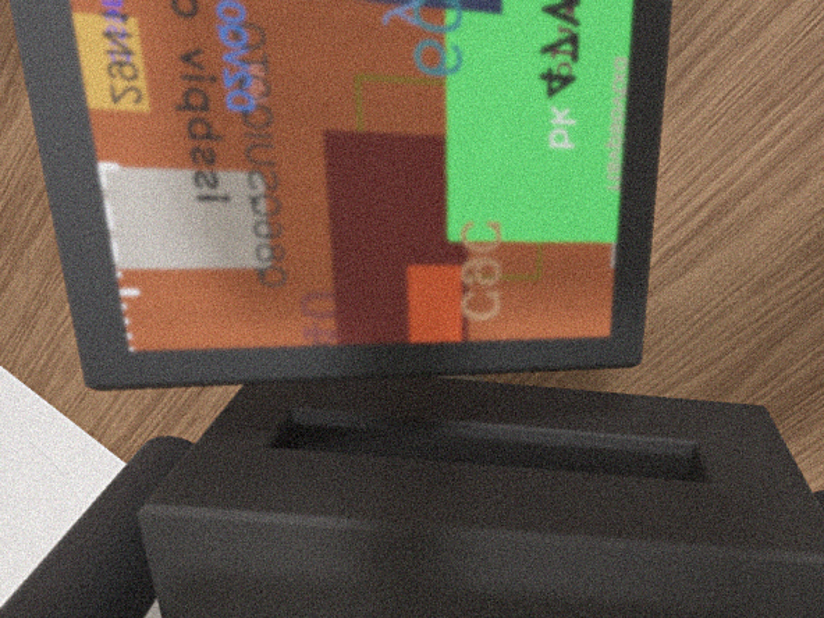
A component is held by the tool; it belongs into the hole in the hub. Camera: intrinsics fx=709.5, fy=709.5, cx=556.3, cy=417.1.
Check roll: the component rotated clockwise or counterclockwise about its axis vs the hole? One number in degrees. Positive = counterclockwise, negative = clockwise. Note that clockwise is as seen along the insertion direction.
+15
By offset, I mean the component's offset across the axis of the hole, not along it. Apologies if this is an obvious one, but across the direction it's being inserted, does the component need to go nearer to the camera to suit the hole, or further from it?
further
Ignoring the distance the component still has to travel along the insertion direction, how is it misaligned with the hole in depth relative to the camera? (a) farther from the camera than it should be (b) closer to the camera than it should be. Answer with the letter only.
b
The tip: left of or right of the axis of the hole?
Left
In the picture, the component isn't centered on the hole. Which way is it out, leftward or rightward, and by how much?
Leftward, 15.8 mm
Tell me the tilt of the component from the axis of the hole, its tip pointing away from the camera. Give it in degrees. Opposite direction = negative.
-10
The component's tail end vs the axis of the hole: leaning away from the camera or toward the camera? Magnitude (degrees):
Away, 10°
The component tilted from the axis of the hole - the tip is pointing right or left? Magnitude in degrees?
Right, 2°
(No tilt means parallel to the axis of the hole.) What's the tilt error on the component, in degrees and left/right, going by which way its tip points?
2° right
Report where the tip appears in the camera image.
(390, 369)
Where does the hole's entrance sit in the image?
(494, 443)
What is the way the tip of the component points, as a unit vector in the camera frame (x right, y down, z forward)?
[-0.04, 0.94, 0.34]
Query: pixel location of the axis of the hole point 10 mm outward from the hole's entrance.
(498, 390)
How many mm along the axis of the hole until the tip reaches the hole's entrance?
19.4 mm
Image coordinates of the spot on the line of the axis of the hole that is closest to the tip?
(502, 336)
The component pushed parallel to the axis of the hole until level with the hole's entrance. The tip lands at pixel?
(392, 486)
